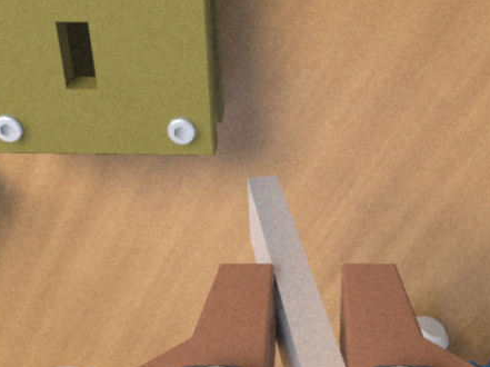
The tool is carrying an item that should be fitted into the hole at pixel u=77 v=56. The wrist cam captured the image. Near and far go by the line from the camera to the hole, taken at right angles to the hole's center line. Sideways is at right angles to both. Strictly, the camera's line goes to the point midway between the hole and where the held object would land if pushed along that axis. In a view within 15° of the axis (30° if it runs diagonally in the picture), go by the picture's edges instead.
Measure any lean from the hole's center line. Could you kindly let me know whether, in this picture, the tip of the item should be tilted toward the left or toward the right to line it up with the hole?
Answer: The tip should be tilted toward the right.
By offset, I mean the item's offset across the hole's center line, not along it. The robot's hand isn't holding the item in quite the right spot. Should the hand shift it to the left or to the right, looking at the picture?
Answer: It should shift it to the left.
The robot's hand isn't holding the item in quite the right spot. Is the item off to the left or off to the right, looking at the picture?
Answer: It's off to the right.
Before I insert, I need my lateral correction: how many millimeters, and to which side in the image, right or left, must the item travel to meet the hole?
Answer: 36.3 mm, left
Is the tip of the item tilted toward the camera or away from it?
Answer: away
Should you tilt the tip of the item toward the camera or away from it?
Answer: toward
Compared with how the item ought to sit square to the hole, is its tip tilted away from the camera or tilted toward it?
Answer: Away from the camera
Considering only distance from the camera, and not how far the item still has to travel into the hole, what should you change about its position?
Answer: Move it closer to the camera
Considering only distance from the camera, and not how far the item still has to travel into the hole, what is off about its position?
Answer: It is too far from the camera
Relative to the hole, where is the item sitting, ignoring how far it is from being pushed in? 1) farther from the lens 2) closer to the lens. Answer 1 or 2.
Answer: 1
